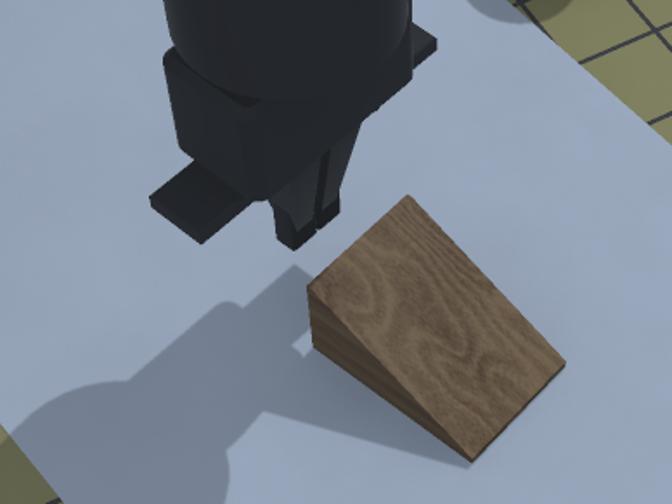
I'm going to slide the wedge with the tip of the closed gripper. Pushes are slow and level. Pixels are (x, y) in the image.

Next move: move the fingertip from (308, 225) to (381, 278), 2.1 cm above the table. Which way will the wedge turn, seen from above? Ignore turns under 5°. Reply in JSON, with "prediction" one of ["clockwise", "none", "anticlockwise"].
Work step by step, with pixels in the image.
In the image, it goes mostly right.
The center of mass is at (416, 320). Projected to the push's height, it's at (416, 303).
The push's line passes through the center of mass.
Pushing right, through the center of mass, slides it with almost no turn.
Answer: {"prediction": "none"}
